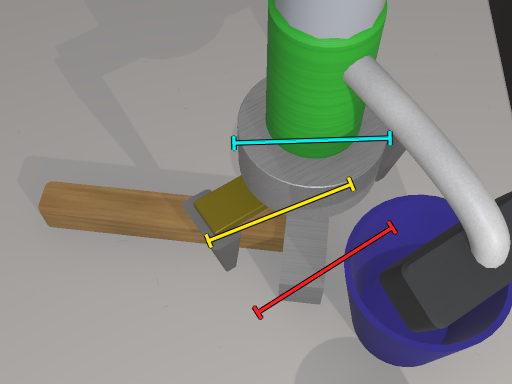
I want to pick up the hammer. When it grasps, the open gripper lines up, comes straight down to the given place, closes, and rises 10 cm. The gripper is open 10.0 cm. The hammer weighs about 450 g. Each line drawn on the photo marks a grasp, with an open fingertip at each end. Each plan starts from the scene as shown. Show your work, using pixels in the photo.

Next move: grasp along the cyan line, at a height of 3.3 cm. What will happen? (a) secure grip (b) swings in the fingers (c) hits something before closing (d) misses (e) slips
Open fingertips: (233, 143) and (390, 138)
Way in: clear.
Between the pads: nothing. They close 0.7 cm short of it.
Answer: d

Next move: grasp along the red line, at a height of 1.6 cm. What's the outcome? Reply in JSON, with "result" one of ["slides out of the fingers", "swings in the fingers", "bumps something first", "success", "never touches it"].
Open fingertips: (257, 312) and (392, 227)
Way in: a finger hits the cup at (424, 194).
Answer: {"result": "bumps something first"}
